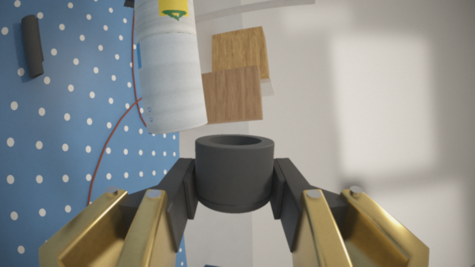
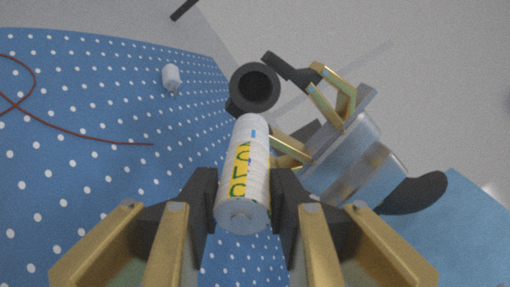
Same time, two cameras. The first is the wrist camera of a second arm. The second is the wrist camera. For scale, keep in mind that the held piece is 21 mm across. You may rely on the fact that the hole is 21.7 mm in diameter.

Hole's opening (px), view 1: [234, 139]
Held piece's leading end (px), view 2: [251, 128]
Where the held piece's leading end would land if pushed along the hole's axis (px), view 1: [178, 145]
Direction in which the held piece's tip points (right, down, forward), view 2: [0.05, -0.51, 0.86]
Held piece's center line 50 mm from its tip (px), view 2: [245, 182]
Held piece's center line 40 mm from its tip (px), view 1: [164, 16]
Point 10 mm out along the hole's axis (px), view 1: [235, 115]
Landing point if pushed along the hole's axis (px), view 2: [251, 125]

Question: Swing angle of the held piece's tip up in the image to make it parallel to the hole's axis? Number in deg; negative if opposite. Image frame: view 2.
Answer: -8.4

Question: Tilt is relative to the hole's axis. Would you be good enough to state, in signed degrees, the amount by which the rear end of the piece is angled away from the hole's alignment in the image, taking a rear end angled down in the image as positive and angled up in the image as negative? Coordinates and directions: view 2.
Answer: +8.4°
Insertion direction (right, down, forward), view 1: [-0.02, 0.99, 0.15]
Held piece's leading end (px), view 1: [177, 127]
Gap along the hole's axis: 6.1 mm
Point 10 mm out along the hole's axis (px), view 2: [255, 90]

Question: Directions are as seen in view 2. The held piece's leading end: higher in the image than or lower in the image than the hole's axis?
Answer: Lower
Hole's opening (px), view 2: [254, 88]
